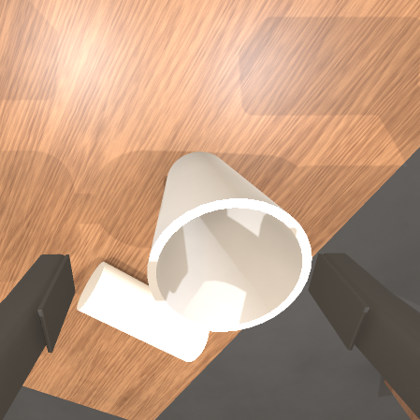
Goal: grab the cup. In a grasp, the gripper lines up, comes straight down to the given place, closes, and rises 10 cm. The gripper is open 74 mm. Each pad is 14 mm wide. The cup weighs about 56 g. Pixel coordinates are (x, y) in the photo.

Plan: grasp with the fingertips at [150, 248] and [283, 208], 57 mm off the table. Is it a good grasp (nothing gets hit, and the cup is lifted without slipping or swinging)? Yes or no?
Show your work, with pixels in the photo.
Way in: clear.
The fingers overlap it by 44 mm from their tips.
Width at the pads: 59 mm
Once gripped, the pads press on it about 5° from head-on.
Weight: about 56 g
Center of mass: [208, 214], 6 mm horizontally from the middle of where it's gripped
The pads can hold that.
Answer: Yes
